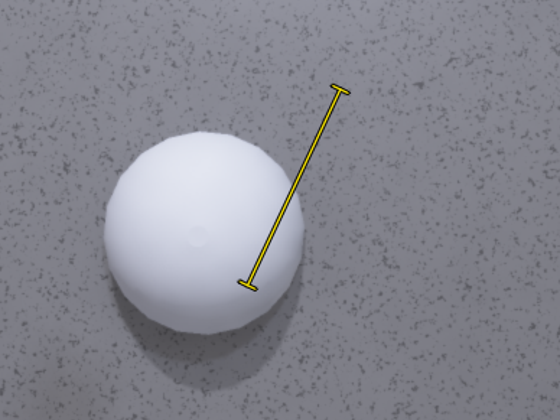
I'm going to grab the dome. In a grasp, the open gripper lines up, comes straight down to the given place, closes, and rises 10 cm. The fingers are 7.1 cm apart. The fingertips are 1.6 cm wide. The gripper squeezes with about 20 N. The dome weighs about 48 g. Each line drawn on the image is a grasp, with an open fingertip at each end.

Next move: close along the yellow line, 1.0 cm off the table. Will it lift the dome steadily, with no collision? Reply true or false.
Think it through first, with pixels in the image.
Open fingertips: (247, 285) and (340, 89)
Way in: a finger hits the dome at (219, 283).
Answer: false
